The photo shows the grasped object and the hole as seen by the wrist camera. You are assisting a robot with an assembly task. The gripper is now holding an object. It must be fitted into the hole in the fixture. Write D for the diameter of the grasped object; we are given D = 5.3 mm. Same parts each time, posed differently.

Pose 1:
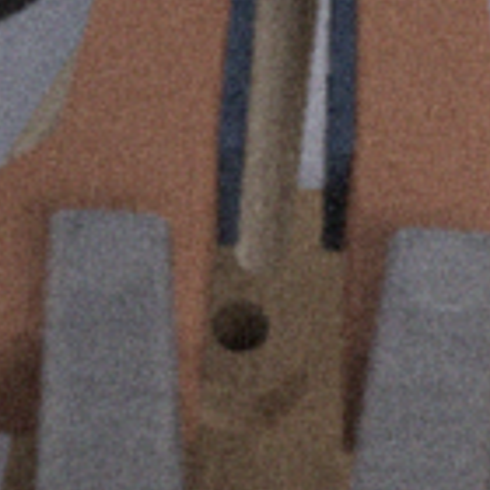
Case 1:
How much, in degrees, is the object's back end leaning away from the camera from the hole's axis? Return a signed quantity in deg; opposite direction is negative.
0
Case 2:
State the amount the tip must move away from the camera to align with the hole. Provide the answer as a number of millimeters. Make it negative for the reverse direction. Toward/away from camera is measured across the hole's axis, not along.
3.8
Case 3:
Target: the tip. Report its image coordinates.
[261, 252]

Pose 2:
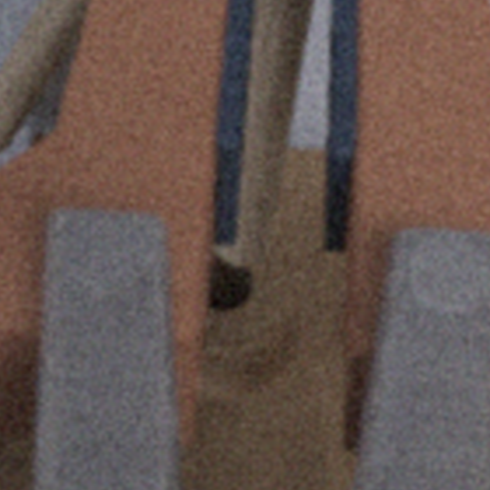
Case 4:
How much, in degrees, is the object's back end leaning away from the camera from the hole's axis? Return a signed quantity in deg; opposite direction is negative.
-3
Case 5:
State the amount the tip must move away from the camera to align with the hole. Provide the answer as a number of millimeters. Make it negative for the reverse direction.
-0.5
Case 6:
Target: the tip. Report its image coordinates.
[242, 243]

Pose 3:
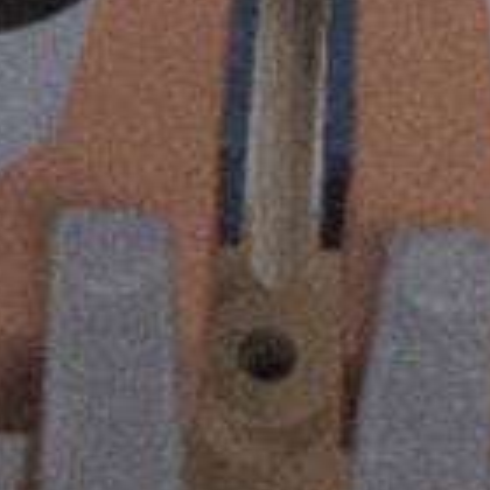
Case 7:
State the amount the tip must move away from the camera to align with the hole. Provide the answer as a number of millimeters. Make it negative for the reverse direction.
-0.3
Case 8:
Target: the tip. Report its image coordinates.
[278, 266]

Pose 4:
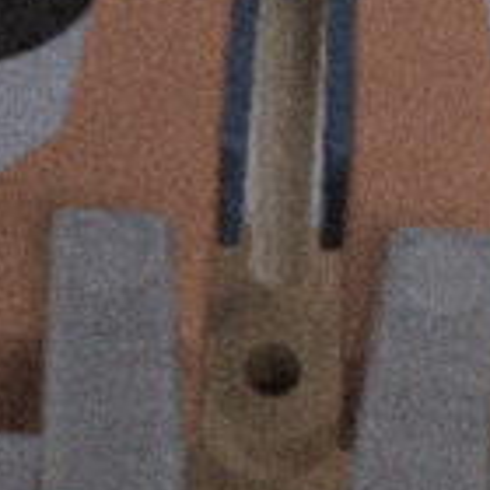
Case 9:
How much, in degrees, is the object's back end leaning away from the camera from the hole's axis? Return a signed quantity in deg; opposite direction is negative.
0
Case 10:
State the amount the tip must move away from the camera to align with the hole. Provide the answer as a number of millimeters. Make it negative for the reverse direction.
0.0
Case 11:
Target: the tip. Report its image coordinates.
[278, 266]

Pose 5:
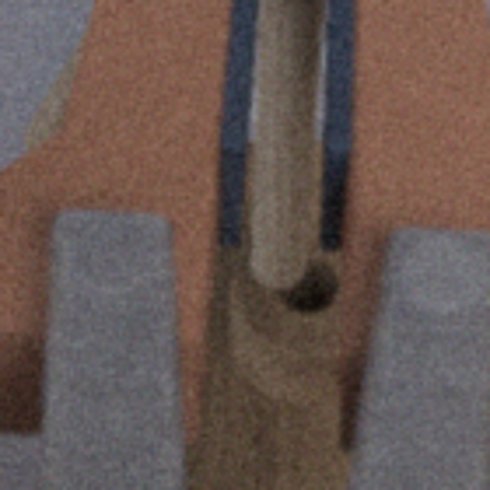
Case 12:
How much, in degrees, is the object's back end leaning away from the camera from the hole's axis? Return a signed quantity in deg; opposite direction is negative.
0
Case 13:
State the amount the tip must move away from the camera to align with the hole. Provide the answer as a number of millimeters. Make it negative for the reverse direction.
-0.4
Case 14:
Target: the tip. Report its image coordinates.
[278, 266]

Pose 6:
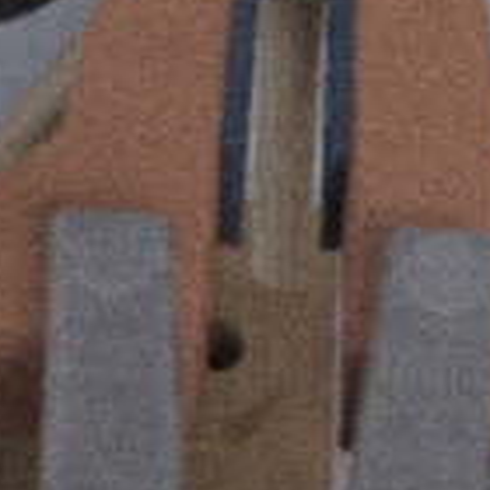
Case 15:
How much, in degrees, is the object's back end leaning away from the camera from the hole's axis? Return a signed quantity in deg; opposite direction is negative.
1
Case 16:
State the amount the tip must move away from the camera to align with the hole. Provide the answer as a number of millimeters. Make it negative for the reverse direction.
1.4
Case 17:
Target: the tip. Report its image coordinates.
[278, 266]
